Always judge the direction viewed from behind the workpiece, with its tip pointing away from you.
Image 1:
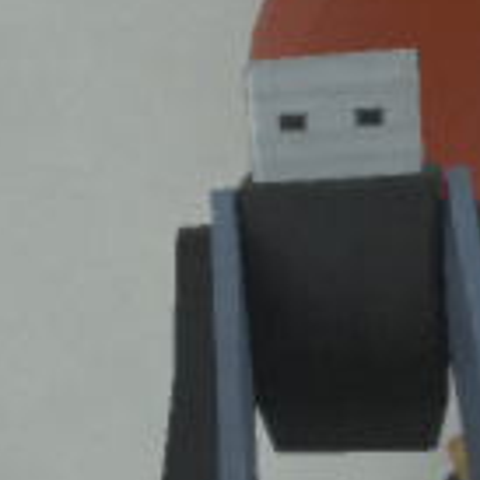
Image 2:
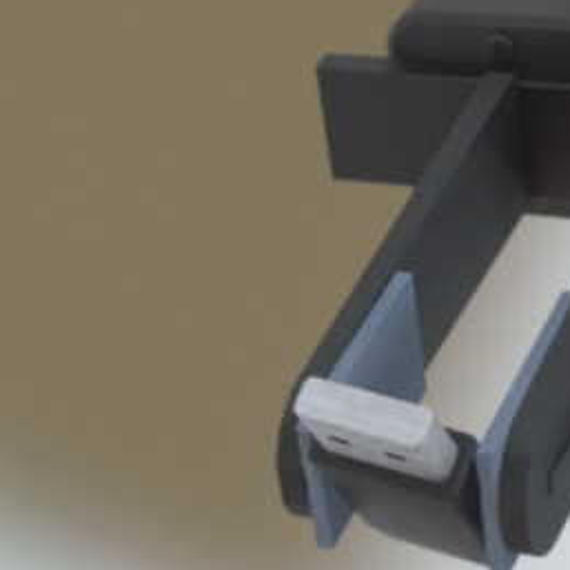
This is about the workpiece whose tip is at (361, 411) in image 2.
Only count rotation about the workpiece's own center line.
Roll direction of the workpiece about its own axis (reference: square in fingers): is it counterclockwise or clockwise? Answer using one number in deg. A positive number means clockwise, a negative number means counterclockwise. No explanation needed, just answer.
-7
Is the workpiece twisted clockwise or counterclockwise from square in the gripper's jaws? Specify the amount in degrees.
counterclockwise, 7 deg
